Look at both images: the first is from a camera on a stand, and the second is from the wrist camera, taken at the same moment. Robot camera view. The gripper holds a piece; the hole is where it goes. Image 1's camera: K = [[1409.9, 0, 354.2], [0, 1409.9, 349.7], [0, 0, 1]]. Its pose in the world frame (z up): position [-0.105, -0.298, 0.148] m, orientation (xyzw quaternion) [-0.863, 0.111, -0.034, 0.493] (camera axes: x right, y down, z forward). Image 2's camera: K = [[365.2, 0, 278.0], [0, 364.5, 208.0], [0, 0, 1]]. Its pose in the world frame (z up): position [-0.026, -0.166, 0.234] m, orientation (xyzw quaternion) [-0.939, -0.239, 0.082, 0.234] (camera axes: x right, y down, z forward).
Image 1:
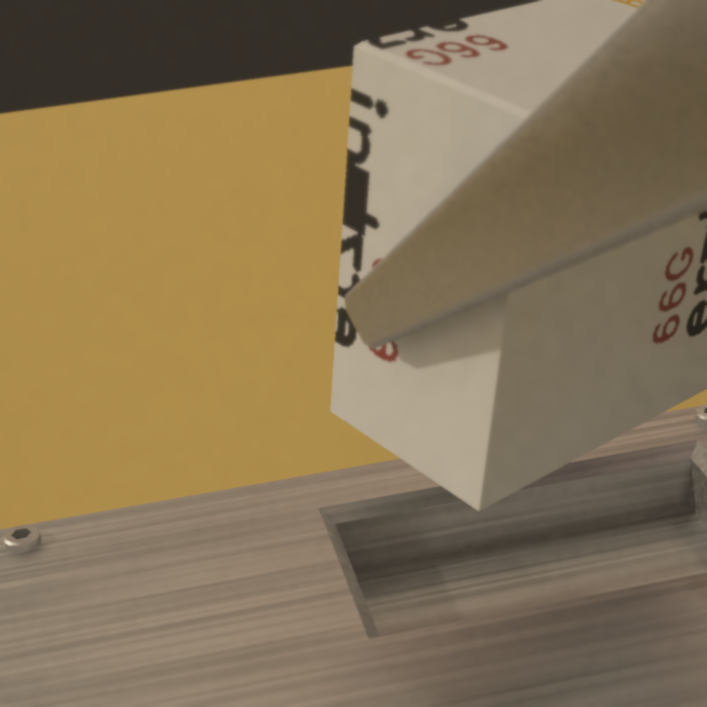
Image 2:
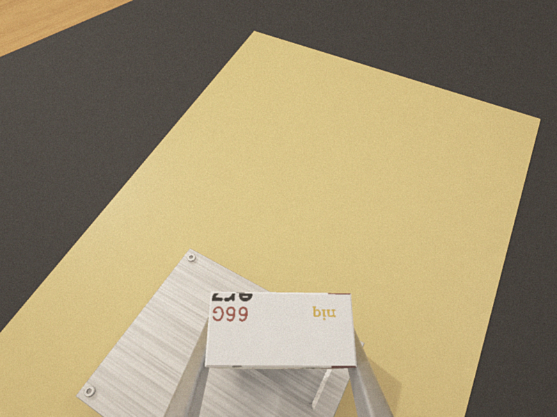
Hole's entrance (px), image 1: (549, 529)
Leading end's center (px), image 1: (545, 393)
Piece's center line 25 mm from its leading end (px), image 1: (571, 227)
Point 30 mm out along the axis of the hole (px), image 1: (547, 342)
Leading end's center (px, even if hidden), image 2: (276, 339)
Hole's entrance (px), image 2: (277, 349)
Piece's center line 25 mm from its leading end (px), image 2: (278, 334)
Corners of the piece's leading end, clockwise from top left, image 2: (224, 312), (328, 313), (330, 367), (220, 367)
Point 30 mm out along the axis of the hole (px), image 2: (276, 335)
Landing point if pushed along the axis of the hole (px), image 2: (276, 349)
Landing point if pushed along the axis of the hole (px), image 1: (547, 530)
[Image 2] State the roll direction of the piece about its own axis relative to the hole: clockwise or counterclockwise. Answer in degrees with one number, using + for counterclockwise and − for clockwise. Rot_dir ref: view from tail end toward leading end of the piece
29
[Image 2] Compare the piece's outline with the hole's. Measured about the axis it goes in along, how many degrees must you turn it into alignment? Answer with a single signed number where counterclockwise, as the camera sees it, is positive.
-29 degrees
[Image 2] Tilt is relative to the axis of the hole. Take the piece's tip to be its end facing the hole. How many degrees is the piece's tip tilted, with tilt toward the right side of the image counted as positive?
-3°
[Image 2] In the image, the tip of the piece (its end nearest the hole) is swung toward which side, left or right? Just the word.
left
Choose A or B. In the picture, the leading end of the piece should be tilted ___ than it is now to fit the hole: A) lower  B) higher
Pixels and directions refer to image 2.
A
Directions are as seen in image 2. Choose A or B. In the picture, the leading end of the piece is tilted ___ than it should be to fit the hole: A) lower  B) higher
B
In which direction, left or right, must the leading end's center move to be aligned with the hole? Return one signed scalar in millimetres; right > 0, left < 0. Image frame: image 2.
0.4
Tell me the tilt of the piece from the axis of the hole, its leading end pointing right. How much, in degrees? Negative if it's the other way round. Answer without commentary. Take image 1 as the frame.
-8
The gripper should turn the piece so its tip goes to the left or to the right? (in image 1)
So the tip goes to the right.
